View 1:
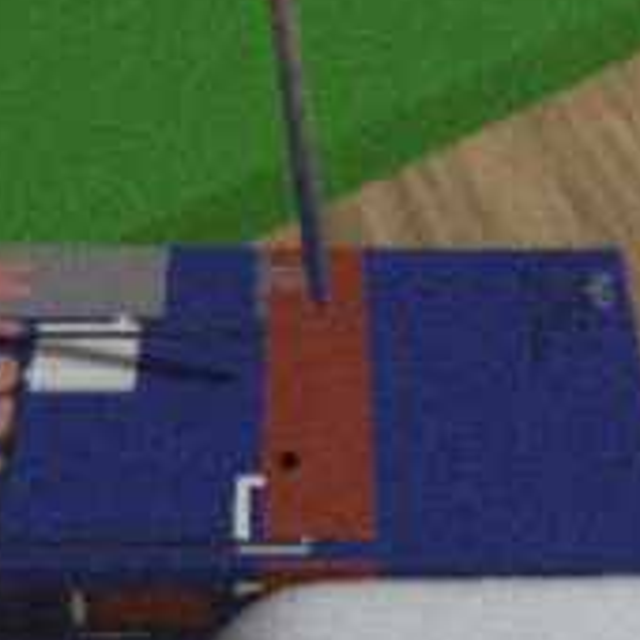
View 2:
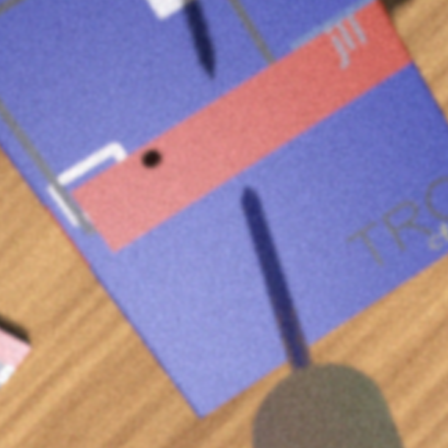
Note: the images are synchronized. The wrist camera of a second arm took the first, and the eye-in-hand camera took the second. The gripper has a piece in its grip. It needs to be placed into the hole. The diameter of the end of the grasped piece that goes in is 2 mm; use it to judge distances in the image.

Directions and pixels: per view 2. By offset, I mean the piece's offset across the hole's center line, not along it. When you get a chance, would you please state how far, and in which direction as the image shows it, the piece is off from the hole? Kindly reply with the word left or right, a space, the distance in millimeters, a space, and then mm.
right 8.3 mm
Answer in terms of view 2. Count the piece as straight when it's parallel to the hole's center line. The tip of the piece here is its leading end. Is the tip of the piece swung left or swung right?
It's swung right.
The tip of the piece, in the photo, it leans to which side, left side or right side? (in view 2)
right
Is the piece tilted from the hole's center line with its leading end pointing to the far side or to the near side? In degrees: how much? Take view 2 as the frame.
6° to the far side
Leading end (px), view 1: (323, 315)
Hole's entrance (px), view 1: (286, 460)
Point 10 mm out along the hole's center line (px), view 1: (286, 375)
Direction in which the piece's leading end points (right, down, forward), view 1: [0.10, 0.75, 0.66]
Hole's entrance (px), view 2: (151, 159)
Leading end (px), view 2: (245, 186)
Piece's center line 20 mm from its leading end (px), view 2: (276, 283)
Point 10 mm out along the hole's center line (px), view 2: (166, 205)
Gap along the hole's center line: 10.0 mm
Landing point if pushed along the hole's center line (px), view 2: (226, 141)
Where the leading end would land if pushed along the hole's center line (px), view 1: (321, 400)
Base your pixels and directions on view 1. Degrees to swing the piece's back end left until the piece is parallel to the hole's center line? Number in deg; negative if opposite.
-6
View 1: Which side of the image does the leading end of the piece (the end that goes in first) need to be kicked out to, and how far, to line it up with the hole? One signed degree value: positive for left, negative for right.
6°
